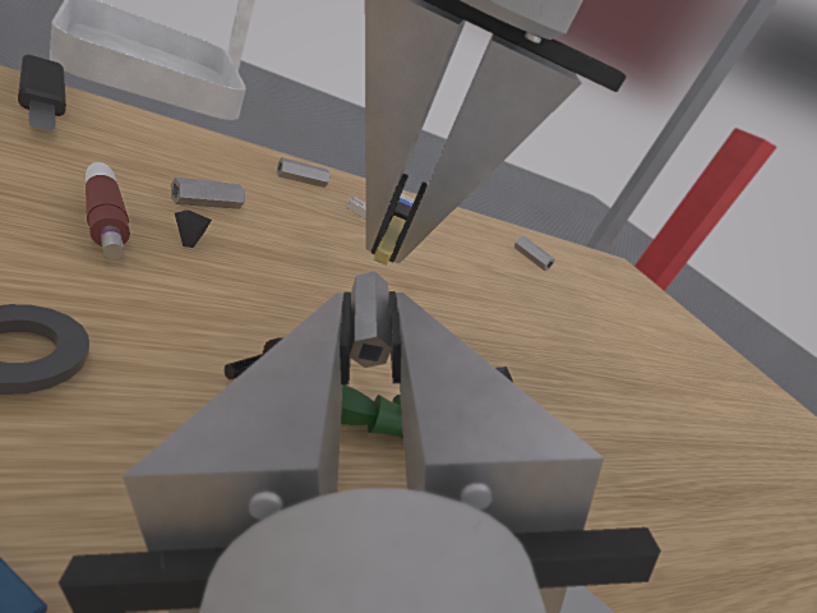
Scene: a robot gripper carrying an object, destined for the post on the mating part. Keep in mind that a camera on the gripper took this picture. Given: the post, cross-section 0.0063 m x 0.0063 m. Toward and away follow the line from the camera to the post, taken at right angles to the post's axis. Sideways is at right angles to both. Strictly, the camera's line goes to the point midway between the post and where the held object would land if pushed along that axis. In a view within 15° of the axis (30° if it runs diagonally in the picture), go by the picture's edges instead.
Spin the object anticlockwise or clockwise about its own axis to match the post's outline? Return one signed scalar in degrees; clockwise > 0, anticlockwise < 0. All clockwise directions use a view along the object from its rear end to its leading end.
4

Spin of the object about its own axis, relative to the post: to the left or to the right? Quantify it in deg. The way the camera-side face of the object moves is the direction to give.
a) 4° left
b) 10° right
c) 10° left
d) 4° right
a

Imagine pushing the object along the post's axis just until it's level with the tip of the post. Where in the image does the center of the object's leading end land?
[379, 263]

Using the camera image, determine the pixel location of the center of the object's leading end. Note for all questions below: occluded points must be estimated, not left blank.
[369, 285]

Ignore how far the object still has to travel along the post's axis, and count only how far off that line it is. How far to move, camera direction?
3 mm toward the camera.

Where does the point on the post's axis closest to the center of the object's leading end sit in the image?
[371, 279]

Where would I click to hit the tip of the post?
[381, 257]

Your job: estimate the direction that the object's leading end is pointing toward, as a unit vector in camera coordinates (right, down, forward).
[-0.07, -0.61, 0.79]

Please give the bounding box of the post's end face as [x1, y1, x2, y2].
[373, 249, 389, 265]

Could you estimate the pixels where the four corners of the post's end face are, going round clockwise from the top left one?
[378, 249], [389, 254], [385, 265], [373, 260]

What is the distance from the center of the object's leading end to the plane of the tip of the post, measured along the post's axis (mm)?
22 mm

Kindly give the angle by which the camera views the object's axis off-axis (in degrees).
36°

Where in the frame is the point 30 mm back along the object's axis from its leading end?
[370, 338]

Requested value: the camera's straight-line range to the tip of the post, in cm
20.9 cm

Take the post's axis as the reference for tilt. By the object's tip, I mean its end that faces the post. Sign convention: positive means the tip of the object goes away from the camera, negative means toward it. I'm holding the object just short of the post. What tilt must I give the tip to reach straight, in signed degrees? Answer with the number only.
5
